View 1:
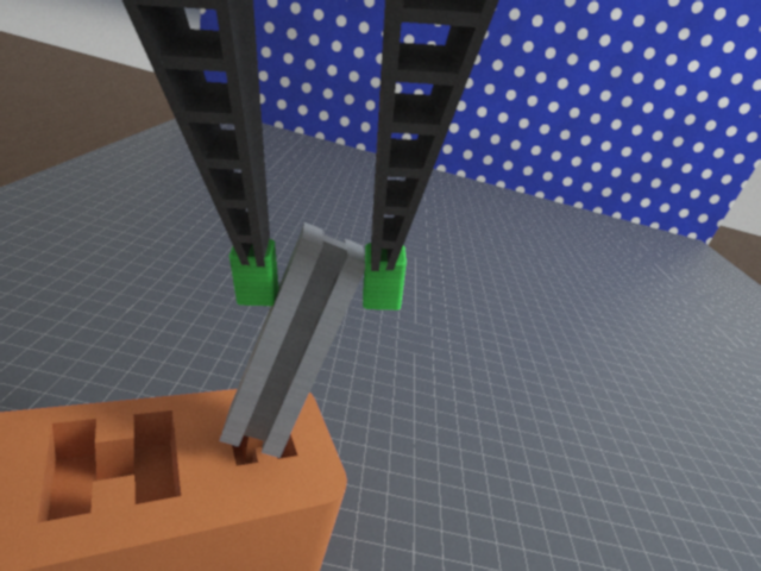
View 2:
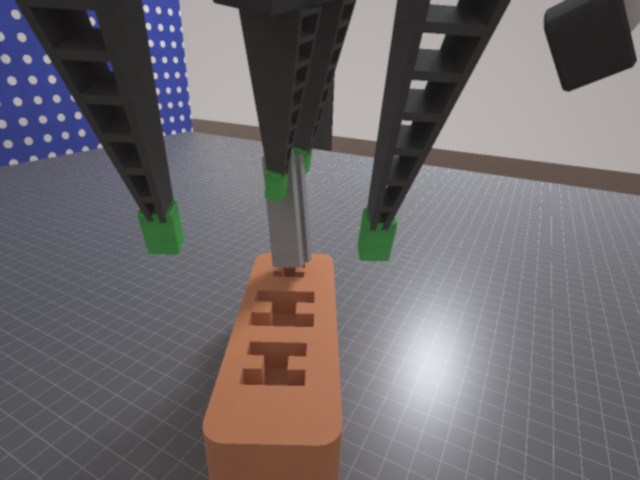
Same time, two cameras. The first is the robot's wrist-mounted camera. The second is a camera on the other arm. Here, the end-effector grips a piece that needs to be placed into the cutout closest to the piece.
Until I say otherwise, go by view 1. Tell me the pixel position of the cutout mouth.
(261, 437)
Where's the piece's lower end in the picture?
(253, 430)
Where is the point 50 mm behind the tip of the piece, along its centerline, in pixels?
(315, 287)
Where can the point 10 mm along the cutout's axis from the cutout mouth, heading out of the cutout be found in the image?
(265, 414)
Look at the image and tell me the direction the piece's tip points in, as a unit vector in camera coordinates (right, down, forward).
[-0.41, 0.87, 0.27]
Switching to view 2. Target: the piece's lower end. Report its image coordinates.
(292, 263)
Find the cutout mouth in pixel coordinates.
(289, 269)
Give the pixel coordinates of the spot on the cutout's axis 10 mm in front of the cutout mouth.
(289, 254)
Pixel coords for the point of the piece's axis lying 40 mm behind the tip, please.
(286, 197)
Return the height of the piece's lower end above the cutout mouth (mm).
6.1 mm
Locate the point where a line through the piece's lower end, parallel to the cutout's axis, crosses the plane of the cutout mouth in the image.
(292, 272)
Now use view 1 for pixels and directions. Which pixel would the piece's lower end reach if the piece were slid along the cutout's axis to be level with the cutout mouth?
(251, 444)
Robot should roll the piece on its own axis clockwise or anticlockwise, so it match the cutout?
anticlockwise
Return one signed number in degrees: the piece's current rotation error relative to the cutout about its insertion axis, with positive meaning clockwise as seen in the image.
21
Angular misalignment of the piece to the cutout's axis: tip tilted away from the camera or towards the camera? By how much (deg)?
Towards, 10°
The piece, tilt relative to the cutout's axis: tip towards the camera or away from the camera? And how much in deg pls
Towards, 10°
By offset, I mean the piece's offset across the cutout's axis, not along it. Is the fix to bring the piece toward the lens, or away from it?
Away from the lens, 3.4 mm.
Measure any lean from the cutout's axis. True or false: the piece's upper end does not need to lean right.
true
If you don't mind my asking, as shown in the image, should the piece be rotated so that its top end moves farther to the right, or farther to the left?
Its top end should move 11° farther to the left.
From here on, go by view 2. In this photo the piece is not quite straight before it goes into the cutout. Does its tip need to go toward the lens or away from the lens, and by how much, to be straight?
Away from the lens, 15°
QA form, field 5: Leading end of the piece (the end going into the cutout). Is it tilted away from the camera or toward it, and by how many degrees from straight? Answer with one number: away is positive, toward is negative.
-15°
